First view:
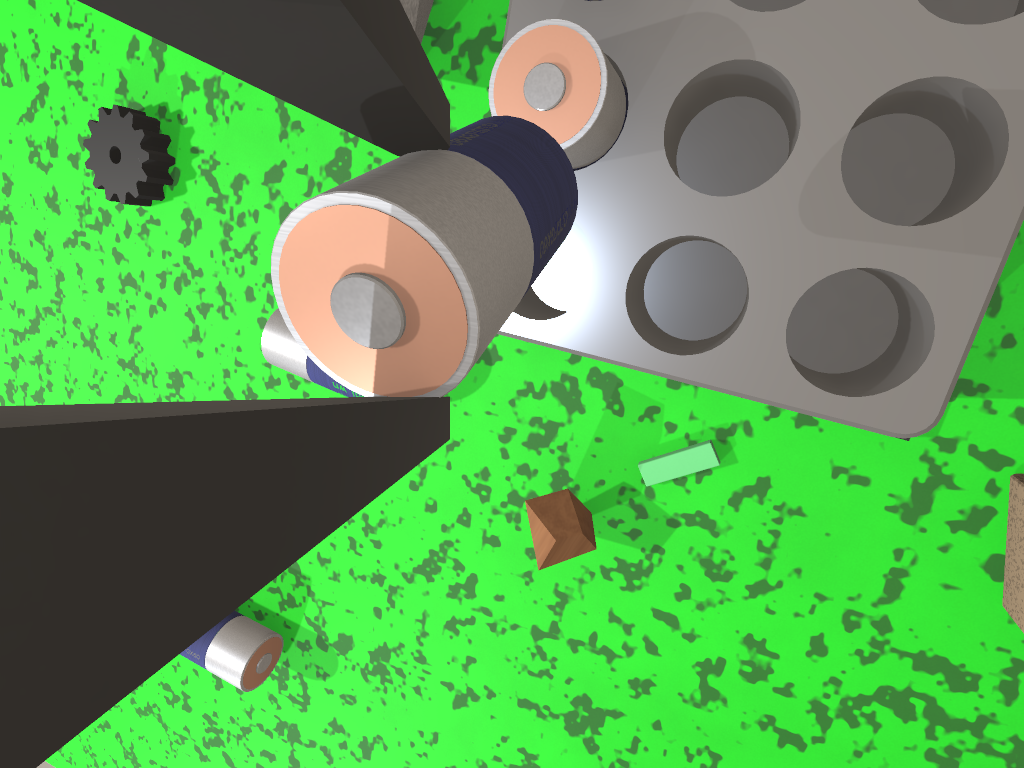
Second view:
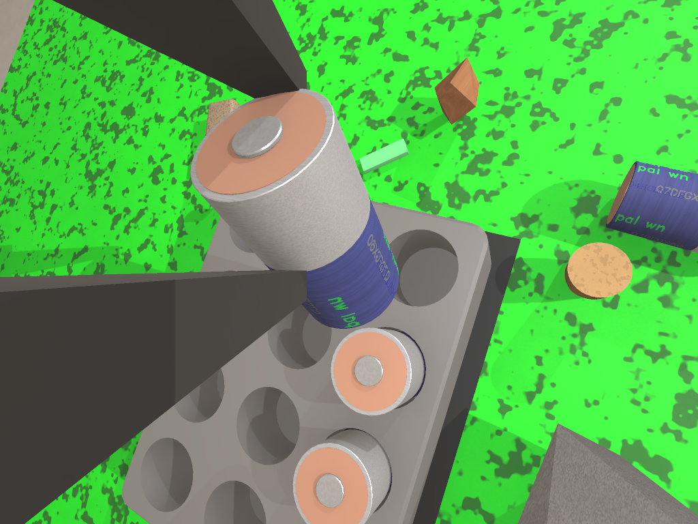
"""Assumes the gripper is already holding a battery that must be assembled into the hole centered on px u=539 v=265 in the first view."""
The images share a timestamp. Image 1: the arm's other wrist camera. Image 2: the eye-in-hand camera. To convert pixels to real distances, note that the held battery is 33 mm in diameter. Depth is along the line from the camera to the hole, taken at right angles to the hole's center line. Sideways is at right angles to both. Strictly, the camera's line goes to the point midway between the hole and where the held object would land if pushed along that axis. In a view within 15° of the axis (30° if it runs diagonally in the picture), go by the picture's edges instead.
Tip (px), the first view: (506, 194)
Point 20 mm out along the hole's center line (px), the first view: (517, 265)
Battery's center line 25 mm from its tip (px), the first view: (465, 229)
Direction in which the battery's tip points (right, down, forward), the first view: [0.31, -0.53, 0.79]
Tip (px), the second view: (350, 282)
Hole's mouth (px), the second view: (418, 267)
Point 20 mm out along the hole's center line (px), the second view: (408, 258)
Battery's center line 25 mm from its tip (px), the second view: (322, 239)
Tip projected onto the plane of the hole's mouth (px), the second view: (392, 299)
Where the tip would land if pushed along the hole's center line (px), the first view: (570, 213)
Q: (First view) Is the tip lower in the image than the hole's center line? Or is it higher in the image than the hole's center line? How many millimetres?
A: 17 mm higher
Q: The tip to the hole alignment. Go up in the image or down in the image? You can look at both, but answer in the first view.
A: Down
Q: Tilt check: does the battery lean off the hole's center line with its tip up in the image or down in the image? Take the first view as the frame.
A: Up
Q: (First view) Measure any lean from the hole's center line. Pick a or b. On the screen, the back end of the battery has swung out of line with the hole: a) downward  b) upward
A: a
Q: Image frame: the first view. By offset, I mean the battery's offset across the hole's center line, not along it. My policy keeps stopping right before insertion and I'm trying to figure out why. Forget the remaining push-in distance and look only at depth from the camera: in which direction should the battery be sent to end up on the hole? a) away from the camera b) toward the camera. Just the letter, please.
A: a
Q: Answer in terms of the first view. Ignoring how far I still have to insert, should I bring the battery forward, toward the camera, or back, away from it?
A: I should bring it back.
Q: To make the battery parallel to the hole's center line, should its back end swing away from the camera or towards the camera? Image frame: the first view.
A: Away
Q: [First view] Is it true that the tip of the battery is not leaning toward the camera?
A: Yes
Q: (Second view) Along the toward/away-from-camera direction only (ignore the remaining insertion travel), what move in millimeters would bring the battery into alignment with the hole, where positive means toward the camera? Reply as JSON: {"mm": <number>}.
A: {"mm": 2}
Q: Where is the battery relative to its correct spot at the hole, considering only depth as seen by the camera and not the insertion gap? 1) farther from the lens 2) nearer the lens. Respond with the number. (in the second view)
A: 1
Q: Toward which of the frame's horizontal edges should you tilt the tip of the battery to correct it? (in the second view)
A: Toward the top edge
